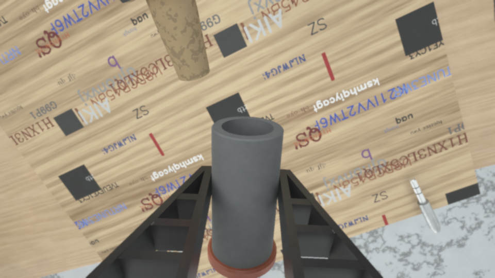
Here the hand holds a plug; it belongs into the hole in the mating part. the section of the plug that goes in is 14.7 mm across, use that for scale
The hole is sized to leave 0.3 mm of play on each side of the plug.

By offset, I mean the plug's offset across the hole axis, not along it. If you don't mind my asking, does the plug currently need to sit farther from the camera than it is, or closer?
closer
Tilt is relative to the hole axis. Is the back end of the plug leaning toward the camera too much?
Yes
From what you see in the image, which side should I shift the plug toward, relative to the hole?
The right
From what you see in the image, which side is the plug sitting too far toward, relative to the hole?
The left
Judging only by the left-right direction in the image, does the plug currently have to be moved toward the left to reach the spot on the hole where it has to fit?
No
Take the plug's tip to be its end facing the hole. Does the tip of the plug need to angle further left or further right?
Further left
